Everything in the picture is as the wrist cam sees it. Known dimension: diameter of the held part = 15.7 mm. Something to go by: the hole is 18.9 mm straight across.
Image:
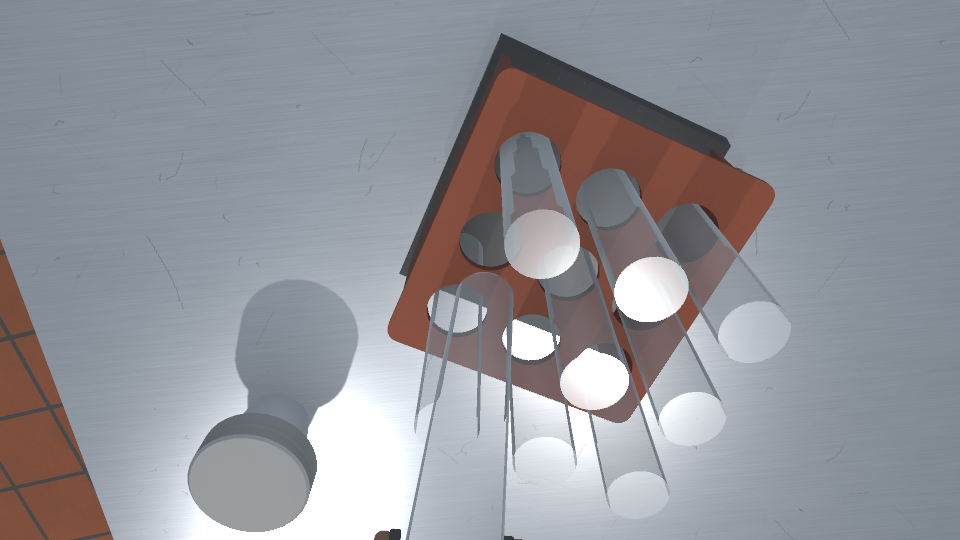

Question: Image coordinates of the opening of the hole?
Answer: (490, 242)
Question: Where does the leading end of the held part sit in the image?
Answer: (484, 296)
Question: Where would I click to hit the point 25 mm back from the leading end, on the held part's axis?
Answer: (479, 344)
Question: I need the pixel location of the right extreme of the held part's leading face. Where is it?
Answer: (510, 296)
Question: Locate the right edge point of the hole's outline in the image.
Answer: (522, 242)
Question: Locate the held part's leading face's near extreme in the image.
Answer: (484, 272)
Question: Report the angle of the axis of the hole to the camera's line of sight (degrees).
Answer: 23°
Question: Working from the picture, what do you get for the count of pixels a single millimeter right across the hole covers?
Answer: 3.4
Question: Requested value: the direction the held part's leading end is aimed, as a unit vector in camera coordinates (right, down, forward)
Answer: [0.06, -0.43, 0.90]
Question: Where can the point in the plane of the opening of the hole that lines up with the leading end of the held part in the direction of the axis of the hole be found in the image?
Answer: (485, 263)
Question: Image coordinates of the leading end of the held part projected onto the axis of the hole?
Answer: (490, 273)
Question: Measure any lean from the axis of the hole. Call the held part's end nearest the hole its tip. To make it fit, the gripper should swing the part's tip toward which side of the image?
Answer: Left
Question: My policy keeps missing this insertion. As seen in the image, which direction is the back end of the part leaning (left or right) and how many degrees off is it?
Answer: Left, 3 degrees
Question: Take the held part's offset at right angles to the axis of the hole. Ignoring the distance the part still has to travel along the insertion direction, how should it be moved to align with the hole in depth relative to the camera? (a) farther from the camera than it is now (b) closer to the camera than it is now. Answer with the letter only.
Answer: b
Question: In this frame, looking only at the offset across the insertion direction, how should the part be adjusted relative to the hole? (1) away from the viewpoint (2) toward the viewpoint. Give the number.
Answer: 2
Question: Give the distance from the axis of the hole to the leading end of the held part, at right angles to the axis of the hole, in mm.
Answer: 7 mm
